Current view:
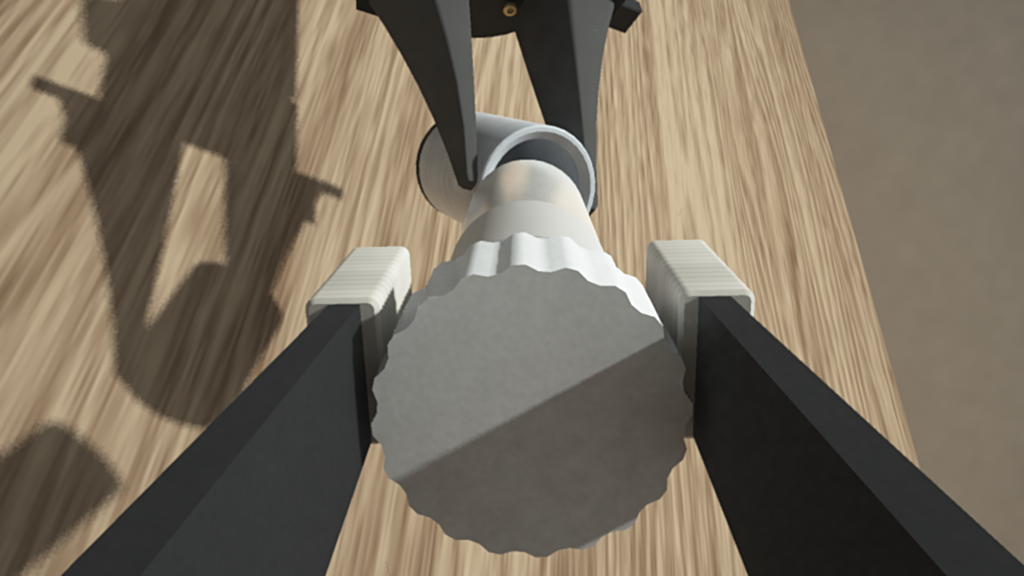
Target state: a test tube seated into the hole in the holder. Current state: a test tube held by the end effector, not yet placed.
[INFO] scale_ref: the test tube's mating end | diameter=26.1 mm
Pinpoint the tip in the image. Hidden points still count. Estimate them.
(526, 217)
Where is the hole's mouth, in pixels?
(539, 191)
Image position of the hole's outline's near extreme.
(496, 174)
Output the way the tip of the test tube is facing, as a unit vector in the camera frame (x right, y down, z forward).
[0.02, -0.29, 0.96]
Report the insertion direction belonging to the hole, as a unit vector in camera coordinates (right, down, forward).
[-0.42, -0.27, 0.86]
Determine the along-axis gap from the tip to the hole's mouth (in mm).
24.9 mm
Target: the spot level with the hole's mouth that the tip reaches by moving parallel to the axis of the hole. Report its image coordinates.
(483, 198)
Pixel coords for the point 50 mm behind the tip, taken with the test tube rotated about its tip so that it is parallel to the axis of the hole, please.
(655, 273)
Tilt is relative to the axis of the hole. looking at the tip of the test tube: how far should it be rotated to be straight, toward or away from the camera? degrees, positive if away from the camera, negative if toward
-24.3°
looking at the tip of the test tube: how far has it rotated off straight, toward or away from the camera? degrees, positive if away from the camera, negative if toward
+24.3°
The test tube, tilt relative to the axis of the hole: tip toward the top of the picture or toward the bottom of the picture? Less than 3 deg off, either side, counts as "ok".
up
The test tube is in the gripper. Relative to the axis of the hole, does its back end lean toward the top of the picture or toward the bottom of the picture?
down
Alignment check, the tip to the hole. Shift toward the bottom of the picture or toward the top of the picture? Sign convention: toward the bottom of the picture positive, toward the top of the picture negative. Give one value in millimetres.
-6.8
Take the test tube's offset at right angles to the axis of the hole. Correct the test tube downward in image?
No
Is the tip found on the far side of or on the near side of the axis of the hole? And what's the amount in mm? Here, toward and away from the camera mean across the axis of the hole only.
near side, 14.4 mm
